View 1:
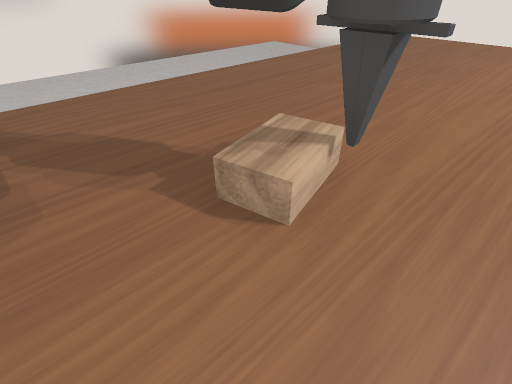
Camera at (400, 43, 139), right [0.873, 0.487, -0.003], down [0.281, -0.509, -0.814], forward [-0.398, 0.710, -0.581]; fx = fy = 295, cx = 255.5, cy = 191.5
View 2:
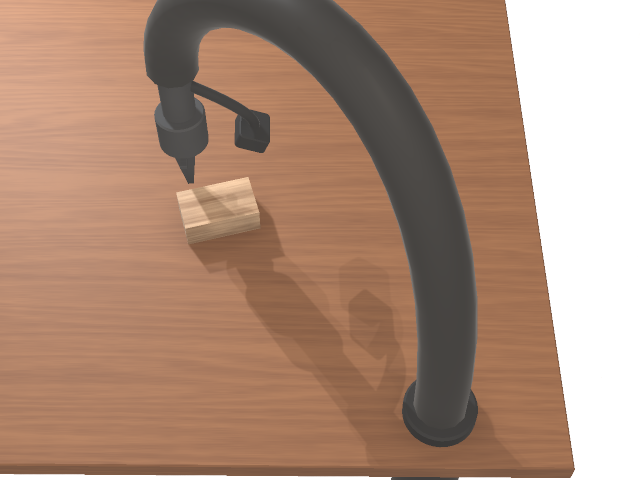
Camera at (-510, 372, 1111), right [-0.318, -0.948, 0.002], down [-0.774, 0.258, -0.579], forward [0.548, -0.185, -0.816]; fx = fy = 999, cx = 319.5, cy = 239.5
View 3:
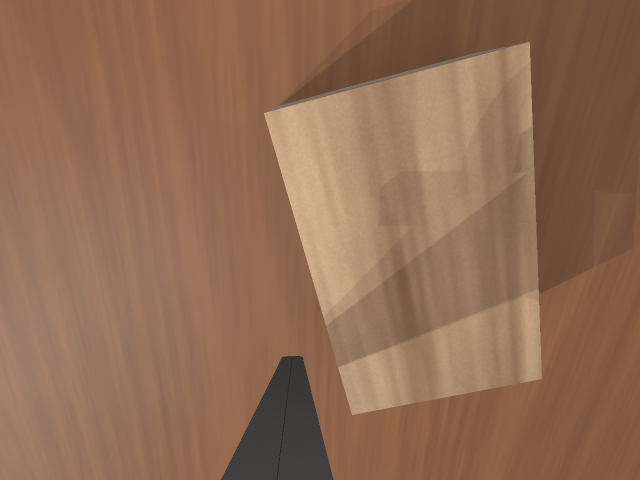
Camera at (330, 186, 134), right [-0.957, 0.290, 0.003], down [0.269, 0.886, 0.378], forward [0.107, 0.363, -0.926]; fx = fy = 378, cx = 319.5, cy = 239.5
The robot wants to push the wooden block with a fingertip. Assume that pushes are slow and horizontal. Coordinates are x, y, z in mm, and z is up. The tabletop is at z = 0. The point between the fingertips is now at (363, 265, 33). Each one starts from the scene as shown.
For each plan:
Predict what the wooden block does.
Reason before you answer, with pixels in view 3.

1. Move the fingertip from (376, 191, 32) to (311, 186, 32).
Center of mass: (409, 241)
Path: (161, 160) to (394, 62)
Looking along the push, its line passes 53 mm left of the center of mass.
Pushing on the left turns it clockwise.
Answer: It slides, and turns clockwise by about 25° (seen from above).

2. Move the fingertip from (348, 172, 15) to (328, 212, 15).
Center of mass: (409, 241)
Path: (244, 54) to (351, 169)
Looking along the push, its line passes 1 mm left of the center of mass.
That leaves almost no lever to turn it.
Answer: It slides along with almost no turn.
